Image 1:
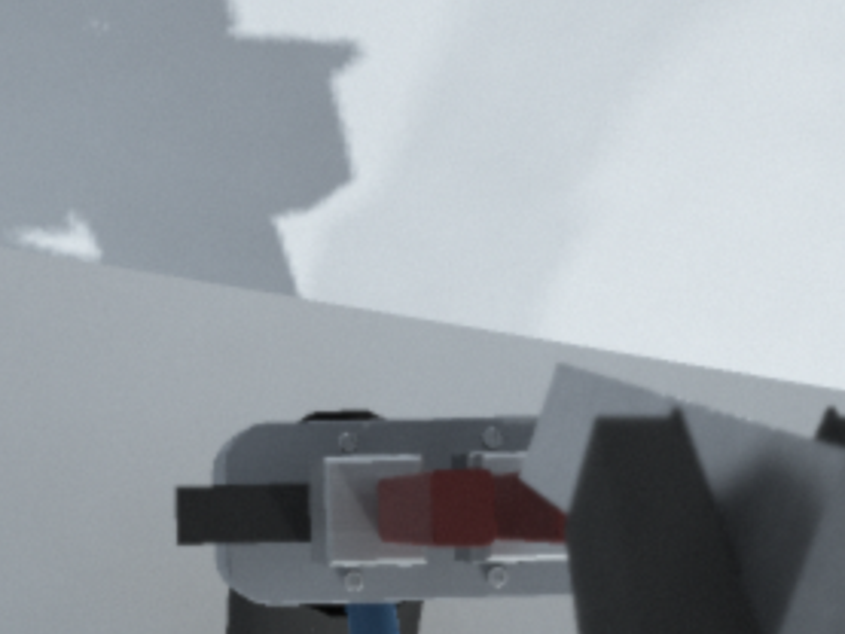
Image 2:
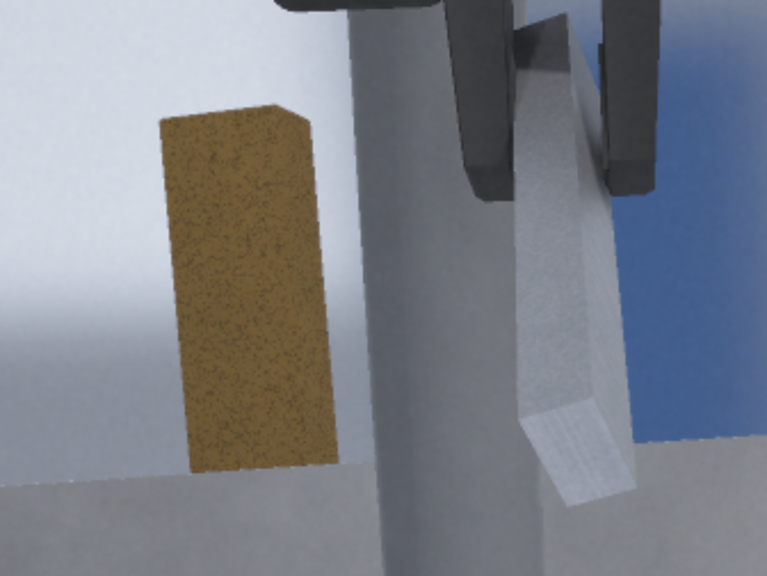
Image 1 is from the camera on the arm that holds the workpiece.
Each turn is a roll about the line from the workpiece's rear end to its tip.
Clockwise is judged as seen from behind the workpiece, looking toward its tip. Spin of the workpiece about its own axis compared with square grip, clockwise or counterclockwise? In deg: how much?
clockwise, 17 degrees

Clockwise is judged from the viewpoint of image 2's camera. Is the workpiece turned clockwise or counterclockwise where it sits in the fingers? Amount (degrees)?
counterclockwise, 17 degrees

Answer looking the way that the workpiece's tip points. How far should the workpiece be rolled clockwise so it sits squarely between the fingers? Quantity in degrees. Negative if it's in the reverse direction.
-17
